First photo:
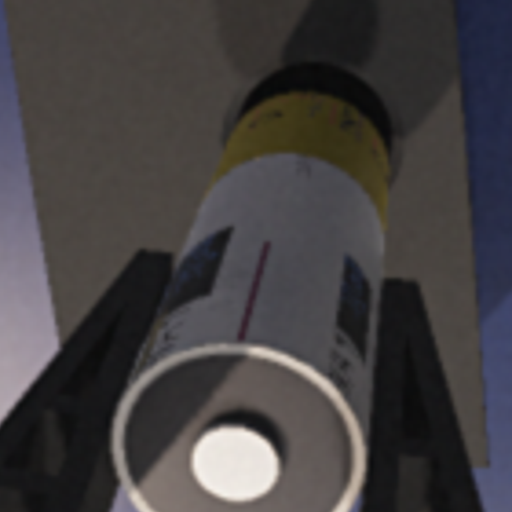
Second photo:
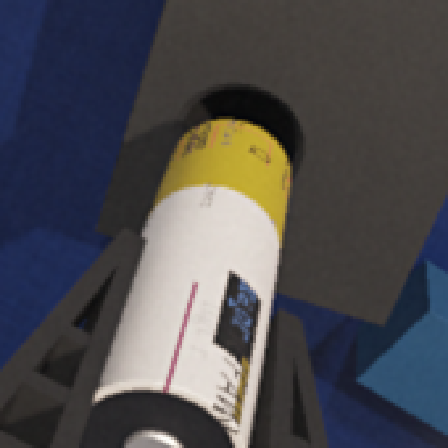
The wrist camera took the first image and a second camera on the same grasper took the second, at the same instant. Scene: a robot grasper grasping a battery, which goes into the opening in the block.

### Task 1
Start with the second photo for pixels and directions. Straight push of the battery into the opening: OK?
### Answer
Yes. It's lined up and straight, so push it straight in.
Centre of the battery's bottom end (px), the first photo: (306,170)
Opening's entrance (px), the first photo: (312,142)
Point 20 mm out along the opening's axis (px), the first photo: (300,194)
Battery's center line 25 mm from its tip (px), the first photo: (287,246)
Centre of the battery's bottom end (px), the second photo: (230,173)
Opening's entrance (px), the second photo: (237,144)
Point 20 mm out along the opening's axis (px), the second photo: (223,197)
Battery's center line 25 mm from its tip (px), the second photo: (209,249)
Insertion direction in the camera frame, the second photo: [0.13, -0.32, 0.94]
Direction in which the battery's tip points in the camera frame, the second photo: [0.13, -0.32, 0.94]
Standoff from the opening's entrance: 11 mm
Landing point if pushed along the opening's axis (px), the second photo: (237,144)
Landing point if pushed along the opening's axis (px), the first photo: (312,142)
